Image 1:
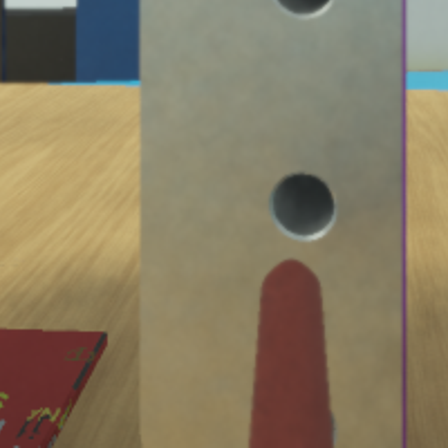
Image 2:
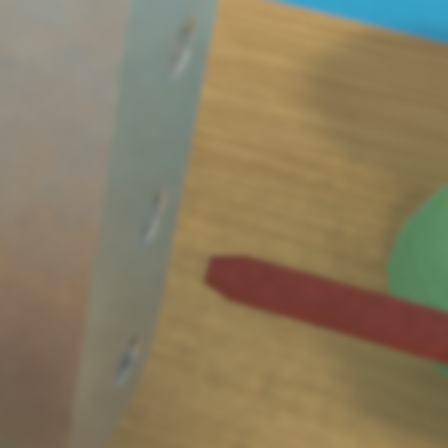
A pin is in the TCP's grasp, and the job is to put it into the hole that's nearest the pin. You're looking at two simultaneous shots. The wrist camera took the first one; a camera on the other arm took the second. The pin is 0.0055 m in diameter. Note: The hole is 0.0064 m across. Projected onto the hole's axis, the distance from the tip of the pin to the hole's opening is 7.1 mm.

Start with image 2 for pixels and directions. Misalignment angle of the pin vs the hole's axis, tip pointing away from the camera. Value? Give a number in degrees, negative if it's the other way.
-6
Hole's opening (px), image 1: (303, 206)
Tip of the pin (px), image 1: (291, 276)
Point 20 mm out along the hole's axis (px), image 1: (273, 296)
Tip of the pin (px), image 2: (207, 269)
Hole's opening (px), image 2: (153, 217)
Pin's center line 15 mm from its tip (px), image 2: (346, 309)
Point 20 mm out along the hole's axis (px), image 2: (331, 283)
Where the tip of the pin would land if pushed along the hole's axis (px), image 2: (147, 246)
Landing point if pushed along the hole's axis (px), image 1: (300, 246)
